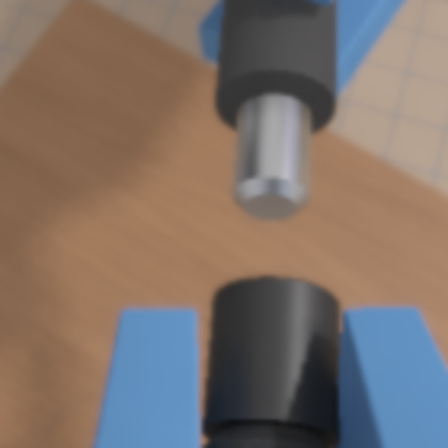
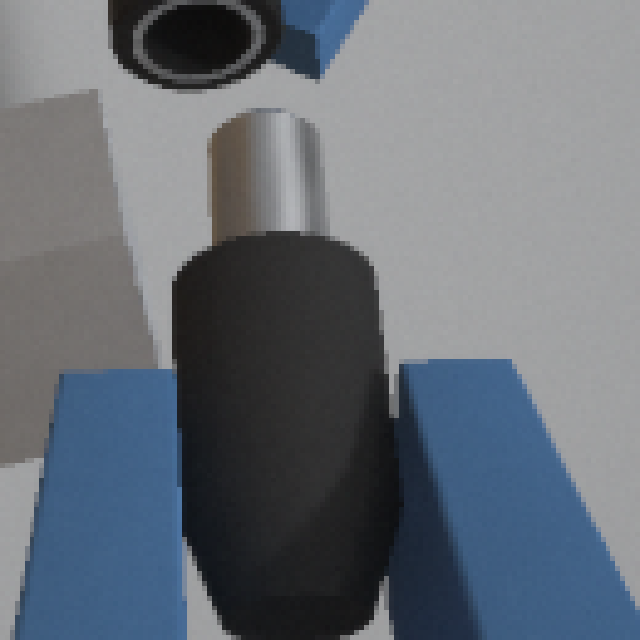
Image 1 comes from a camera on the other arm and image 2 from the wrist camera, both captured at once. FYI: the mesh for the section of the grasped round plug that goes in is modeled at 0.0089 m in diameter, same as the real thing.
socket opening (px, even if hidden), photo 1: (276, 299)
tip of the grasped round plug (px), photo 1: (270, 208)
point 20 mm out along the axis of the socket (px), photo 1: (283, 145)
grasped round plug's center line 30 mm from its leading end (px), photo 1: (279, 7)
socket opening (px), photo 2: (197, 39)
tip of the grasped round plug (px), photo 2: (263, 131)
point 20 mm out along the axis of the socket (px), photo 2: (219, 246)
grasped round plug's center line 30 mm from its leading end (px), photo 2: (288, 496)
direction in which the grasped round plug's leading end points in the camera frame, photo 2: [-0.03, -0.79, 0.61]
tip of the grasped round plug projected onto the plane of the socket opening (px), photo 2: (251, 43)
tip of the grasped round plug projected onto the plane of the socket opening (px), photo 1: (266, 284)
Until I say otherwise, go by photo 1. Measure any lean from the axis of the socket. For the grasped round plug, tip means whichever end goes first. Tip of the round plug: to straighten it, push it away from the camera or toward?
Away
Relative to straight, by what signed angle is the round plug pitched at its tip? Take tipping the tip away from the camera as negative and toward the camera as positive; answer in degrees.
+3°
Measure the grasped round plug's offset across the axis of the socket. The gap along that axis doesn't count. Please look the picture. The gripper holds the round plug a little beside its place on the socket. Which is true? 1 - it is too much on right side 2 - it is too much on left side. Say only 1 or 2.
2
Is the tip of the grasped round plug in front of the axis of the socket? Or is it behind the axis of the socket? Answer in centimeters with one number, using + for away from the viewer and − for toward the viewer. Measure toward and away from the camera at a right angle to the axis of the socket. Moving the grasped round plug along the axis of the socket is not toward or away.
-0.44
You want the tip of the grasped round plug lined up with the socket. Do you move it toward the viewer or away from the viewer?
away
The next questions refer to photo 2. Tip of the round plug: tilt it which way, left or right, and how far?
3° to the left
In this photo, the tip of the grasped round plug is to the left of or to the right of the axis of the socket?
right
